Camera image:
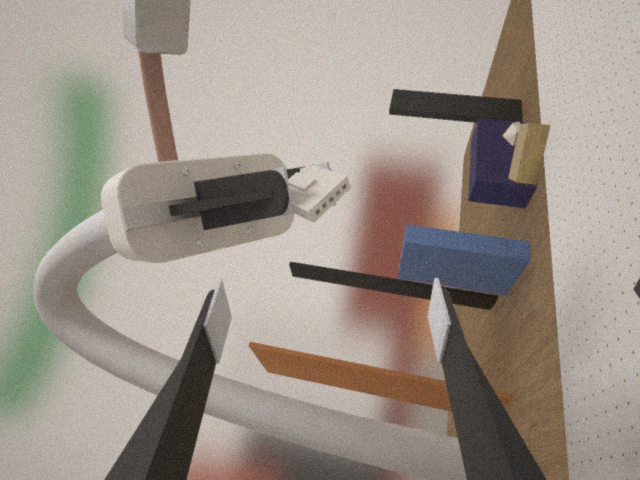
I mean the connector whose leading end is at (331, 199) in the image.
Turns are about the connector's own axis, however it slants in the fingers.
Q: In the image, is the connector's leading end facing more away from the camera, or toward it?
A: toward
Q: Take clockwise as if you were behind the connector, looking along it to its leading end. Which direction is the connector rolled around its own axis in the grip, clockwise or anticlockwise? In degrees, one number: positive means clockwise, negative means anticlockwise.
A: 32
